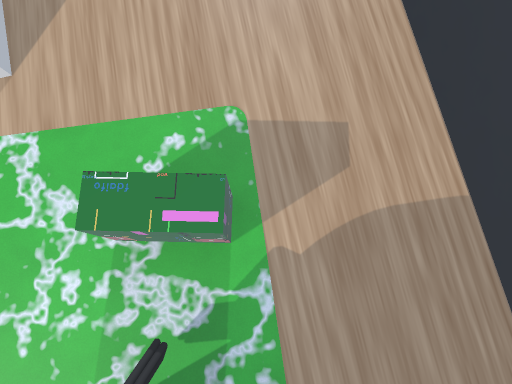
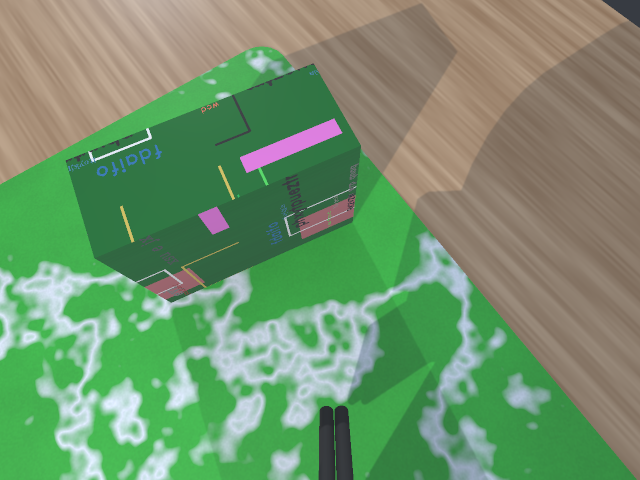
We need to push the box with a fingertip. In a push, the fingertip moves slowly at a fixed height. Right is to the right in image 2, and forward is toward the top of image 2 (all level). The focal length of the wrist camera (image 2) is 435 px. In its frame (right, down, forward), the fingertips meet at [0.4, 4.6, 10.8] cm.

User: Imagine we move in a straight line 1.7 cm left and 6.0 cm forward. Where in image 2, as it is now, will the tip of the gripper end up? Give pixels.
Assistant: [273, 204]

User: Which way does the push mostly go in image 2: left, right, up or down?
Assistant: up

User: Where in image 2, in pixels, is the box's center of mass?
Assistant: [234, 196]

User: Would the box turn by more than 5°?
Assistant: Yes

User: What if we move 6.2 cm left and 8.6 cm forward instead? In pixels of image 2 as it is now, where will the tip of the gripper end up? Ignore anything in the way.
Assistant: [138, 133]
